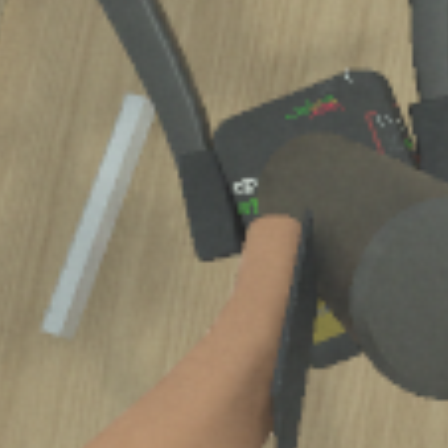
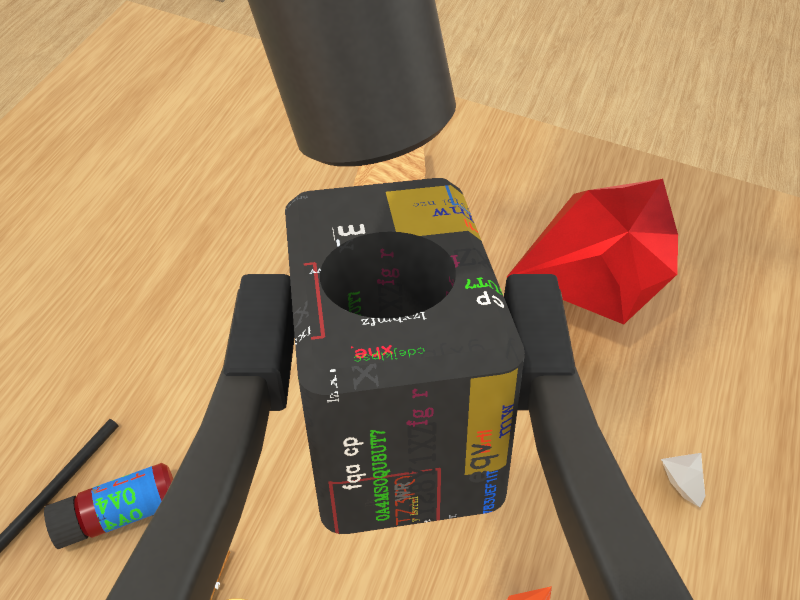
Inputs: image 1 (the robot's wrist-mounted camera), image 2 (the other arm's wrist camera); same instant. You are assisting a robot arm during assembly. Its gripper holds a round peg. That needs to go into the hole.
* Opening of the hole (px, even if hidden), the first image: [335, 203]
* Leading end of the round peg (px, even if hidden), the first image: [319, 195]
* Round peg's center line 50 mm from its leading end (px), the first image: [367, 232]
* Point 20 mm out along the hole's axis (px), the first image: [325, 211]
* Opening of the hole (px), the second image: [387, 272]
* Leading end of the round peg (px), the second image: [378, 131]
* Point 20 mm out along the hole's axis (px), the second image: [383, 164]
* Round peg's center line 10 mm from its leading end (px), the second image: [358, 59]
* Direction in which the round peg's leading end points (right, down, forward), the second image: [0.23, 0.78, 0.58]
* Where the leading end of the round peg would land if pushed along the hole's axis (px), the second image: [384, 285]
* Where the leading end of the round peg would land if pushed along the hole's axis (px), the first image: [334, 185]
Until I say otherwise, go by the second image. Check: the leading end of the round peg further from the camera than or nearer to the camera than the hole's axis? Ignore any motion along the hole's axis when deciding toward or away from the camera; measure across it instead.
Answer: Nearer
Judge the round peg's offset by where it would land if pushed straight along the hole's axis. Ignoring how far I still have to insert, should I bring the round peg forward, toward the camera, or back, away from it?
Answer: I should bring it back.
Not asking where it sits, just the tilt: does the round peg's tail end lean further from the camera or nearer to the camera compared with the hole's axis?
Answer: Further
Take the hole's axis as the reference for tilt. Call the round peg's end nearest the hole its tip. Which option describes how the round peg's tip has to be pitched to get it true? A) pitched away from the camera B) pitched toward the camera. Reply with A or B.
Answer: A
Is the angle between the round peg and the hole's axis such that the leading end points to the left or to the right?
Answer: Right
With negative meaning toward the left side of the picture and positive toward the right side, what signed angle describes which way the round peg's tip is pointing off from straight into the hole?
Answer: +12°
